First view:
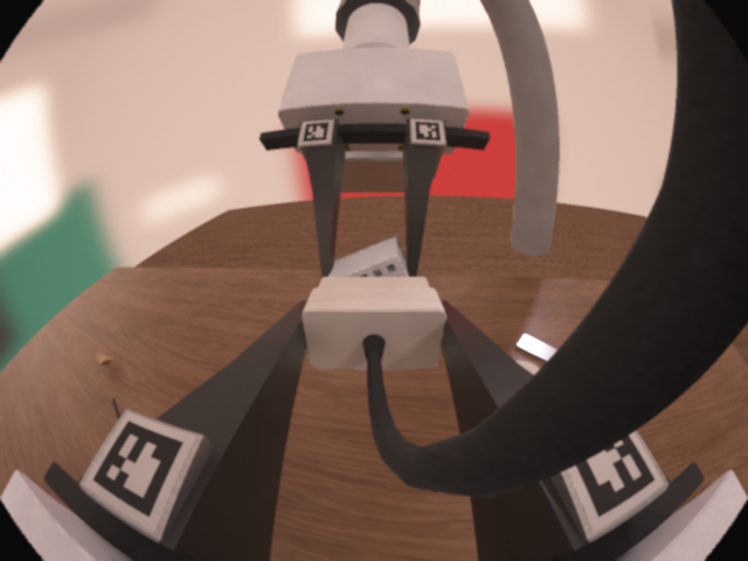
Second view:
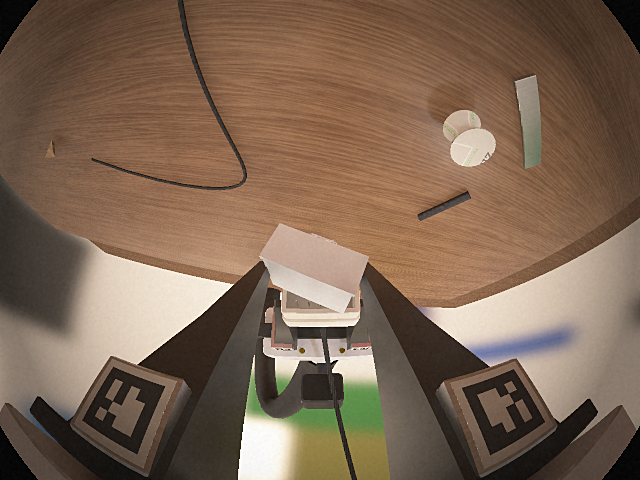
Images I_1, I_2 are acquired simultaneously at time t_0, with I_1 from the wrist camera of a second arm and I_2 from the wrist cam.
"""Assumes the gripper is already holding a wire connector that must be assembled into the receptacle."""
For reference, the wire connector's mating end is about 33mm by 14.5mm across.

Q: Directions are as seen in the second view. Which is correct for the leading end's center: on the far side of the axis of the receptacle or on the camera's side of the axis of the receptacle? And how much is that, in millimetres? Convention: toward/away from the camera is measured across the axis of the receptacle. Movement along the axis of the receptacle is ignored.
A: 0.1 mm to the camera's side
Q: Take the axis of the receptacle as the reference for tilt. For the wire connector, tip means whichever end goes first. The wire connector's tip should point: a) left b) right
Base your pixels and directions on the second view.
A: b
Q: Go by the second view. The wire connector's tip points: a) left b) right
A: a
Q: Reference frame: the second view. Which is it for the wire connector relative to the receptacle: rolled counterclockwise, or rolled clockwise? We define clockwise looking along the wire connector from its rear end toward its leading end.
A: clockwise
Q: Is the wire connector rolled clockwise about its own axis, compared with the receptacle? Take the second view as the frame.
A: yes
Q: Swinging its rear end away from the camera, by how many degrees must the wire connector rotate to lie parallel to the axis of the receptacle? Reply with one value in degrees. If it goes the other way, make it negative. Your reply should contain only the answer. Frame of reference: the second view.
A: 0
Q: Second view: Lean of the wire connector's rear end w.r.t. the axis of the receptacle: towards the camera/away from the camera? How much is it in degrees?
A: 0 degrees
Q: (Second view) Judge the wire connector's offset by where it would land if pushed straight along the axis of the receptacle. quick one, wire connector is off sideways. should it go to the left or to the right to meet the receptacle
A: to the right
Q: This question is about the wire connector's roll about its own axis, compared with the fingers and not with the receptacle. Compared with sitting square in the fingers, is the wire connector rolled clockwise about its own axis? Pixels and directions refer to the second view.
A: yes
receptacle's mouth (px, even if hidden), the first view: (374, 300)
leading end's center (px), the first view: (367, 284)
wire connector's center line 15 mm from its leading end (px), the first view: (369, 270)
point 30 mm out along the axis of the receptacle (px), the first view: (374, 269)
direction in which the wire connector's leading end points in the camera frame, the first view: [-0.04, 0.42, -0.90]
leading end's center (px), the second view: (313, 285)
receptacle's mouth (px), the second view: (320, 294)
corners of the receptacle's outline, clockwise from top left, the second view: (287, 280), (353, 279), (355, 307), (285, 308)
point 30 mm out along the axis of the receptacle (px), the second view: (319, 267)
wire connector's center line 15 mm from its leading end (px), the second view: (314, 270)
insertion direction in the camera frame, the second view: [0.01, 0.54, 0.84]
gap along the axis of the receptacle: 13.0 mm
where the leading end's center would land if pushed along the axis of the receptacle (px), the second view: (314, 294)
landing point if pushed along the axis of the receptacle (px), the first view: (366, 299)
